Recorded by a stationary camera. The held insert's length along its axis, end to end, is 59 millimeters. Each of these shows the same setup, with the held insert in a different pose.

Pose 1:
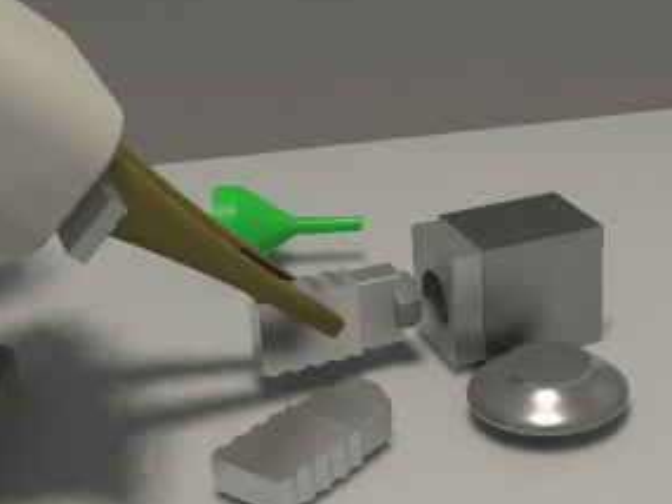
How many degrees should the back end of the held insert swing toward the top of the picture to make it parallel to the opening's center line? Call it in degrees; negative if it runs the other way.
0

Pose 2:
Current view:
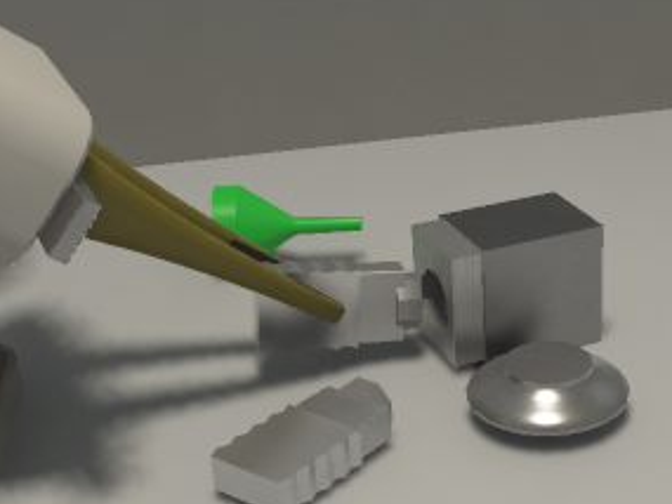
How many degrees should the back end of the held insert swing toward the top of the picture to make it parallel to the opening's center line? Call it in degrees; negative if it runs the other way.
-10

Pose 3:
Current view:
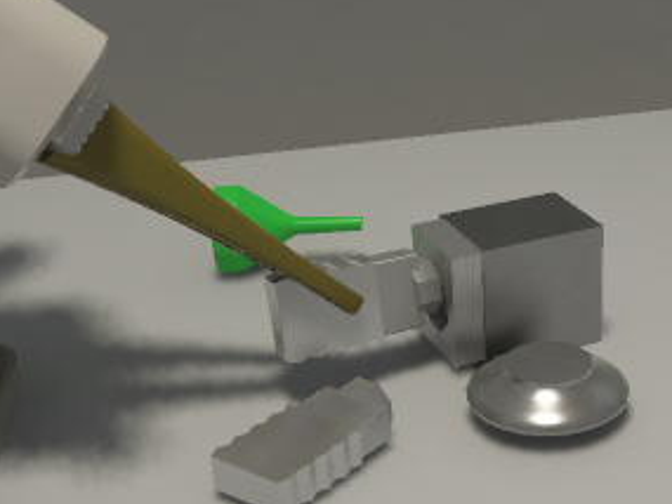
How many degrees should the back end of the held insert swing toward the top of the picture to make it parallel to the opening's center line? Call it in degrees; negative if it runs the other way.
0

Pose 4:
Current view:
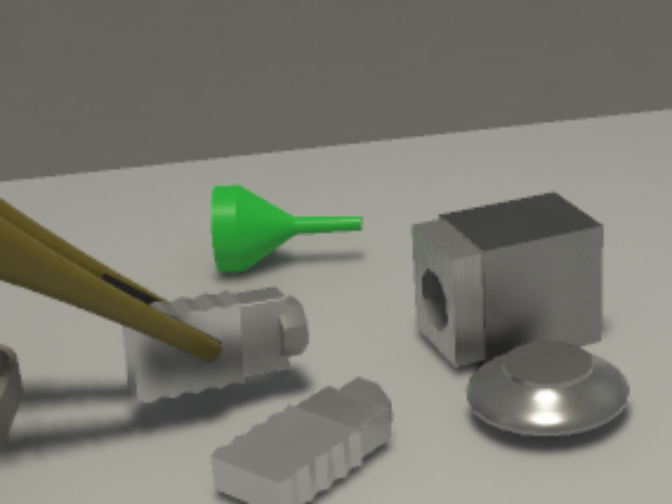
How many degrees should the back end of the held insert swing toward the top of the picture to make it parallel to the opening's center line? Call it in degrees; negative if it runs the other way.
-2

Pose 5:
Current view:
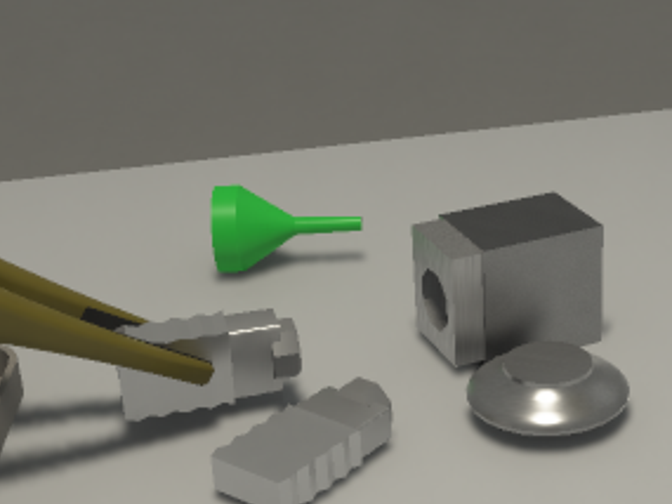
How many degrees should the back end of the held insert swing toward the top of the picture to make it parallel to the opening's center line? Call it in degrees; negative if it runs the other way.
-4

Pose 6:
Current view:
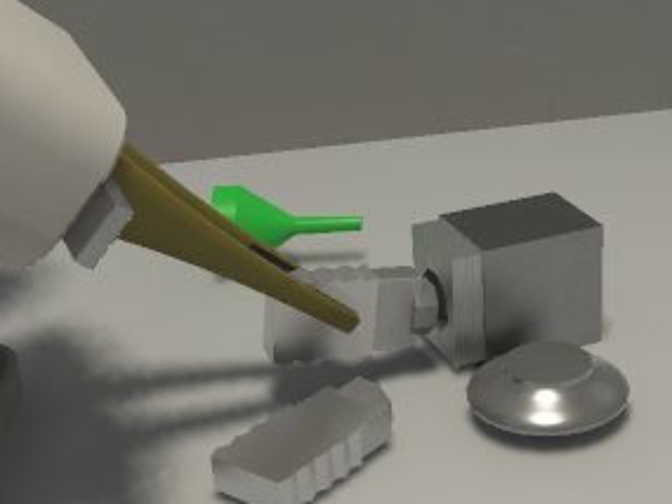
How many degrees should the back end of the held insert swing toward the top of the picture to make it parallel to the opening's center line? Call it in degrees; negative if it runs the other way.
-8

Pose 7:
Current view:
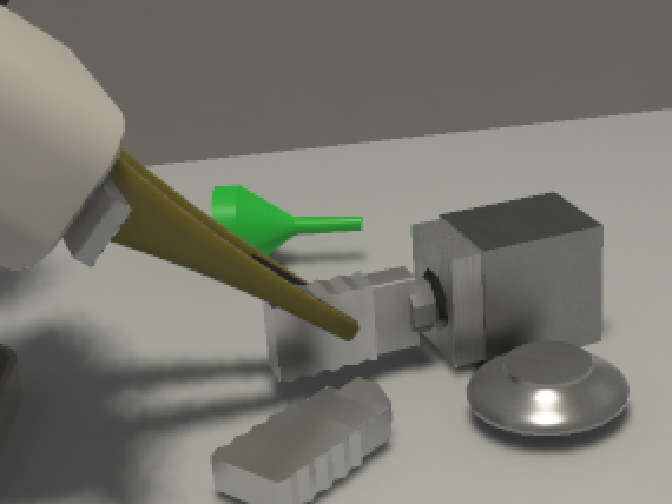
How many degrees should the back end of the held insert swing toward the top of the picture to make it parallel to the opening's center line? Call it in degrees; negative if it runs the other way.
0

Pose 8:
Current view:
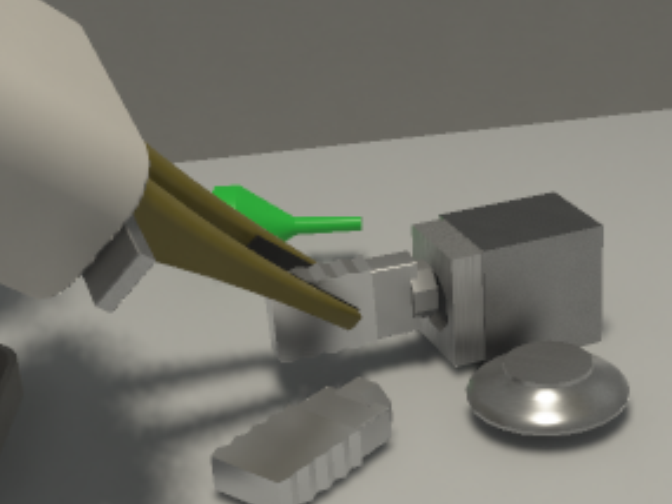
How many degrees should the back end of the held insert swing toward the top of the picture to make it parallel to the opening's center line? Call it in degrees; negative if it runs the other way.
-1
